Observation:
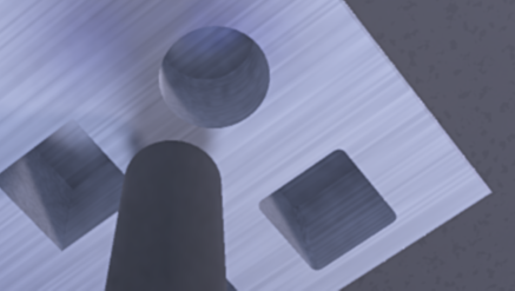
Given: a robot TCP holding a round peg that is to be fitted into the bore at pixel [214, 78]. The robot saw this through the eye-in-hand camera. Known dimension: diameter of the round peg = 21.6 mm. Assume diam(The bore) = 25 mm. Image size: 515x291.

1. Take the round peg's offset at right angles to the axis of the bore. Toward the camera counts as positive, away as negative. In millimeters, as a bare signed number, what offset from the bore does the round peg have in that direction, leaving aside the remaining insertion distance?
-19.3
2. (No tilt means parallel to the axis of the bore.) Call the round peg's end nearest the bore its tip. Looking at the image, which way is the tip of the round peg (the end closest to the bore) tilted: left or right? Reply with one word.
right
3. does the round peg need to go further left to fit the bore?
no
